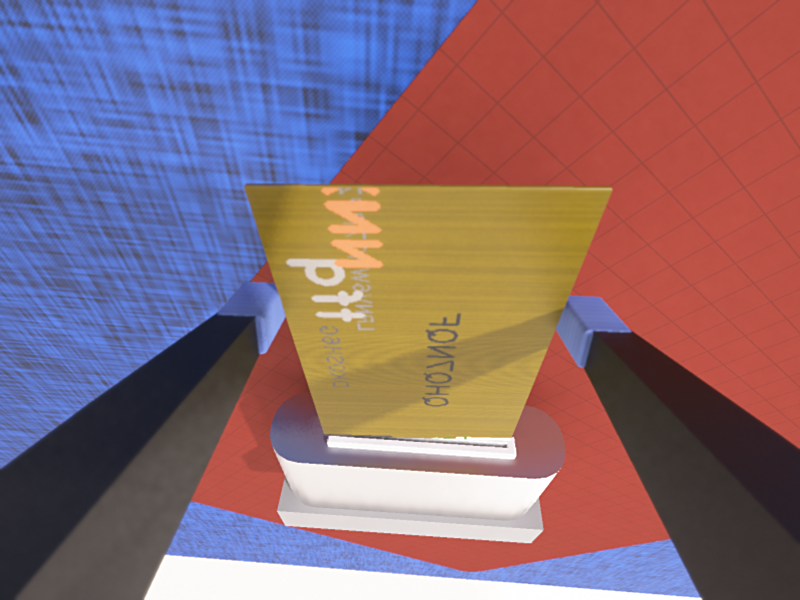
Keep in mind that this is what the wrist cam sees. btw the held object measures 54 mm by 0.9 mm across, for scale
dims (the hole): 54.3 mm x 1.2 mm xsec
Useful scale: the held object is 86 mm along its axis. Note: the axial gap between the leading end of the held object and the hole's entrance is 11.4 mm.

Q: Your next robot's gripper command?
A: Tilt the held object's rear end 2 degrees right, pivoting on its tip. Shift the held object 2 mm right and 5 mm farther from the camera. Then slide it straight in.

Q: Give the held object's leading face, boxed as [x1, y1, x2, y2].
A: [329, 433, 505, 440]

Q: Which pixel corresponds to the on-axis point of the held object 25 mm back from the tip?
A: [418, 393]

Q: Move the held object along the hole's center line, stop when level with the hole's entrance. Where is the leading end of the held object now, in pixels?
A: [414, 452]

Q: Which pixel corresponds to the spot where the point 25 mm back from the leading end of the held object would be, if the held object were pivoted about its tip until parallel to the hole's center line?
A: [422, 393]
